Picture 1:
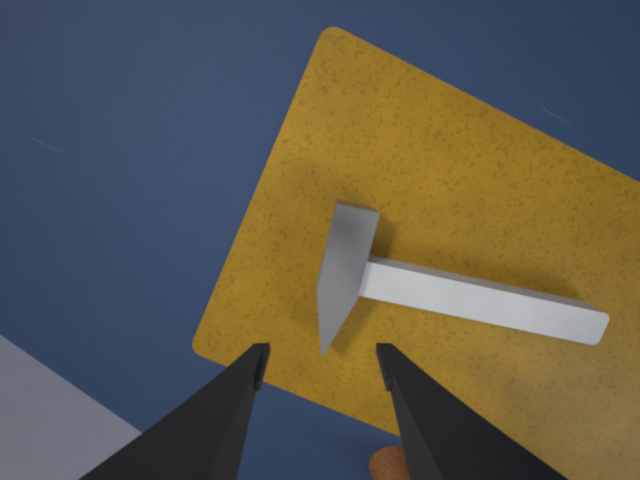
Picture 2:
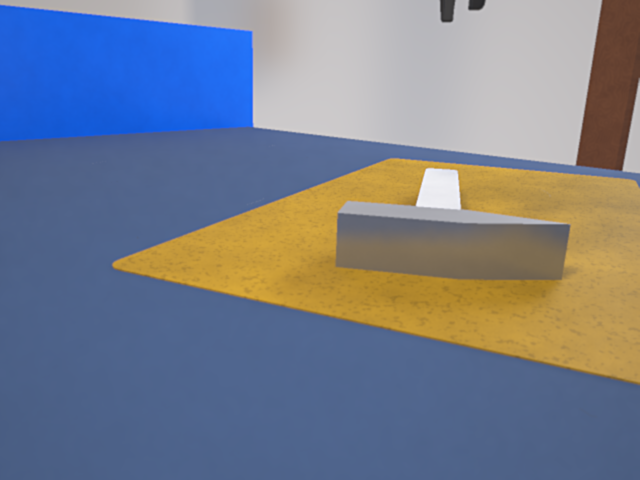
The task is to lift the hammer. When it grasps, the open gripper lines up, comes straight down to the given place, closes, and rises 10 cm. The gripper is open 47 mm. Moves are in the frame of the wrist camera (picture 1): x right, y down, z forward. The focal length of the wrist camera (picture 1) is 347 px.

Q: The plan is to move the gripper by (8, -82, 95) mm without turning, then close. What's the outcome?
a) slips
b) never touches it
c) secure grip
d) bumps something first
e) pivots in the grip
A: b

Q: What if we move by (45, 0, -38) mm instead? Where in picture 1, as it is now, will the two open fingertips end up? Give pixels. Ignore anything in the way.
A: (387, 381) and (527, 381)

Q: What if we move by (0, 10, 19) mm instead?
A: (275, 354) and (369, 354)
